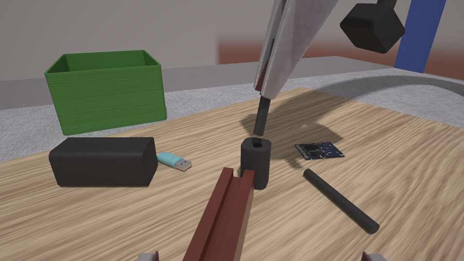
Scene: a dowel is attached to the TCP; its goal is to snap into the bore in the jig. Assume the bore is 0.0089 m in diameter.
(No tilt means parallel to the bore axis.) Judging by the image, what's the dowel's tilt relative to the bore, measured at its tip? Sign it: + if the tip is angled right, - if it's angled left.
-9°

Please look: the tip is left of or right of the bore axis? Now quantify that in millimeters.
0.0 mm

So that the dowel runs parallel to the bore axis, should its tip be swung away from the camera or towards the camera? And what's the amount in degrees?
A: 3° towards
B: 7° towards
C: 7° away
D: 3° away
C

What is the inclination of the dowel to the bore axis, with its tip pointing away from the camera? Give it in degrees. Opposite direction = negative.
-7

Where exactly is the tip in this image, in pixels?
(258, 134)

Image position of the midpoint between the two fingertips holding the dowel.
(263, 94)

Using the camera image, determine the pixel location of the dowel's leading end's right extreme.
(263, 135)

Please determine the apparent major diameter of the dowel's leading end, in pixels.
10

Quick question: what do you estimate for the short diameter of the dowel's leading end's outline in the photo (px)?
3

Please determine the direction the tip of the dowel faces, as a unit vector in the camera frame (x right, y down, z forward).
[-0.16, 0.93, 0.32]

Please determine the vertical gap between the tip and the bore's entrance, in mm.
10.7

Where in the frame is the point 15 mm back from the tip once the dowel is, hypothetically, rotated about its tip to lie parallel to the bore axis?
(258, 117)

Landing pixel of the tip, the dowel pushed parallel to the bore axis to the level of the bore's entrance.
(257, 145)
